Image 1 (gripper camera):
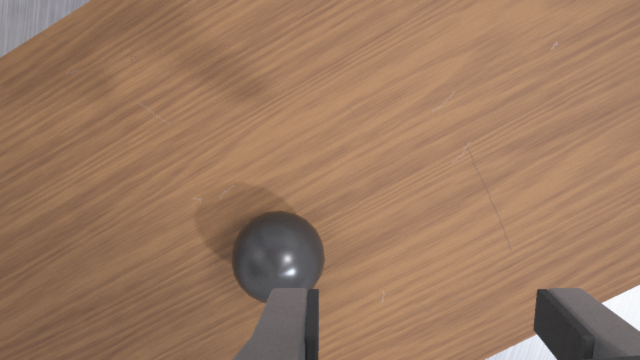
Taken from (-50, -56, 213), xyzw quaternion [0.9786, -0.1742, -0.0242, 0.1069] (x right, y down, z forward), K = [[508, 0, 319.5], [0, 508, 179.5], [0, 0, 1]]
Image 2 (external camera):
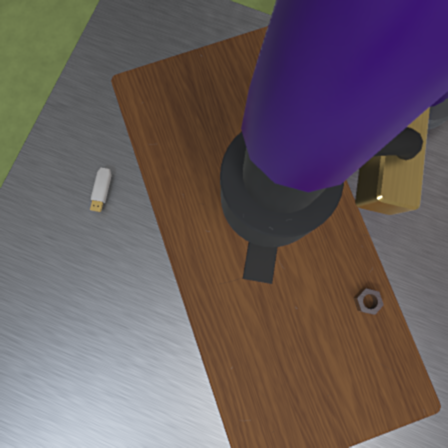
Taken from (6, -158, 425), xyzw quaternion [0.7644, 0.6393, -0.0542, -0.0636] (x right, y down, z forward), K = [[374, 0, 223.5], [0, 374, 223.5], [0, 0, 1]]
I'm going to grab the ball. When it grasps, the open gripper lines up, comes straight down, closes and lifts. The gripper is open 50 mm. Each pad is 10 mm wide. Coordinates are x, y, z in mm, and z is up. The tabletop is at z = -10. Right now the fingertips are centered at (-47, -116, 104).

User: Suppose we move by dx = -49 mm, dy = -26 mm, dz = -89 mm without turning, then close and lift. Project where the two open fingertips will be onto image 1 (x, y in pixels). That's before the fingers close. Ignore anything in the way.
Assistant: (234, 300) and (353, 301)

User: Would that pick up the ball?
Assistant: No

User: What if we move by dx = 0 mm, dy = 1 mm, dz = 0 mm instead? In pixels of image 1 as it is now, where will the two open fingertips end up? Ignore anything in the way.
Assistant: (317, 304) and (532, 304)

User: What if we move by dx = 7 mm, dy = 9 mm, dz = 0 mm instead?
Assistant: (335, 266) and (554, 266)

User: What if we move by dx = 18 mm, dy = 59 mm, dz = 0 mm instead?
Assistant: (303, 33) and (546, 32)

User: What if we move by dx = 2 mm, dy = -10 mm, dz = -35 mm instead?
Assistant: (338, 280) and (503, 280)
